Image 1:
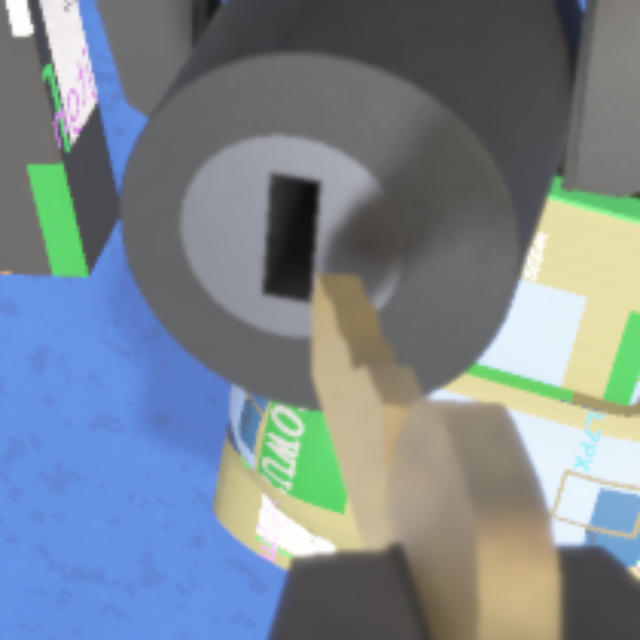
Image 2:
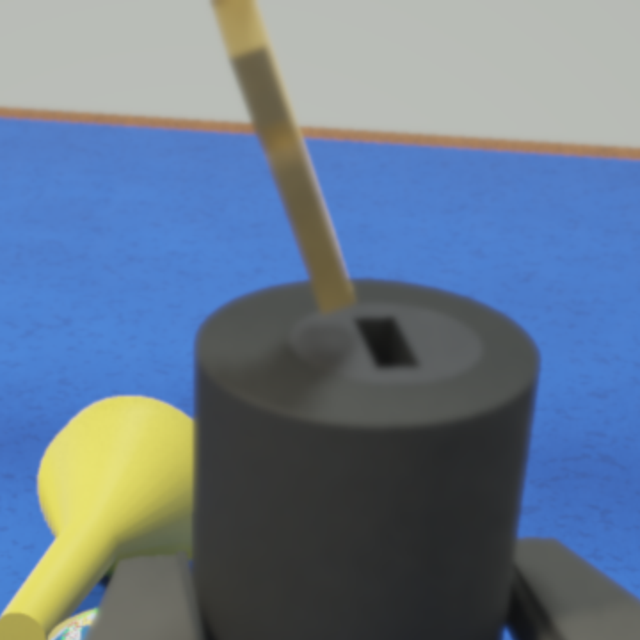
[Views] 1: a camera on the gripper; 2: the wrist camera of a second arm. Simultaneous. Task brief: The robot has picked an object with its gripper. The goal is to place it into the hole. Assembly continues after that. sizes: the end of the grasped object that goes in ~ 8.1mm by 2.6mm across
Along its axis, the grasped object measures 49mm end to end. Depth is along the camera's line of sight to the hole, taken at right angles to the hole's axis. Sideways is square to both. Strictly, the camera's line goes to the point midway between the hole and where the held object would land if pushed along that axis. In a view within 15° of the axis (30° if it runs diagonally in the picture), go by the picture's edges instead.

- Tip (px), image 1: [335, 292]
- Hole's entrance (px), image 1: [291, 238]
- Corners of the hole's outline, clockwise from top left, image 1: [270, 171], [322, 180], [312, 303], [262, 294]
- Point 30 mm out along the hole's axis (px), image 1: [155, 513]
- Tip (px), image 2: [336, 300]
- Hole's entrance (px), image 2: [385, 342]
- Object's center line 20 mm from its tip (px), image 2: [252, 55]
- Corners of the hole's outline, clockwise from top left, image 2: [352, 318], [394, 317], [421, 367], [376, 369]
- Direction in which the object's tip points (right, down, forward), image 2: [0.33, 0.74, 0.59]
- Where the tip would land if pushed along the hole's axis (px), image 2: [334, 335]
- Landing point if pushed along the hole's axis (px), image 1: [345, 270]
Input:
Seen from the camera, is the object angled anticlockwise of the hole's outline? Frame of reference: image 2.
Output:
No
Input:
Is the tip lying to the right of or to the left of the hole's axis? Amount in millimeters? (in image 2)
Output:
Left, 3.8 mm
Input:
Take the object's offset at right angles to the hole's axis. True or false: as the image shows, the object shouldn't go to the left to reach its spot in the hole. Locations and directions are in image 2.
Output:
True
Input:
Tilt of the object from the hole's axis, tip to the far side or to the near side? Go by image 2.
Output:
Far side
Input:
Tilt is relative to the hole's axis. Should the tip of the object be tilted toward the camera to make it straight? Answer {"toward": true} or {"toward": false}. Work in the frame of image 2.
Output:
{"toward": true}
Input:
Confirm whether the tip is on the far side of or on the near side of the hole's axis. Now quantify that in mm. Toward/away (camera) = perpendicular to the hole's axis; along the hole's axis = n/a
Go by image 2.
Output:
Far side, 0.7 mm
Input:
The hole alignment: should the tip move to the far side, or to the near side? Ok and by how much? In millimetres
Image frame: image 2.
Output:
Near side, 0.7 mm
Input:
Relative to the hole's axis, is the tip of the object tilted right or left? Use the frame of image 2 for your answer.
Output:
Right
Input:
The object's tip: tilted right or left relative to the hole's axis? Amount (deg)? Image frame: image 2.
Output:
Right, 18.7°
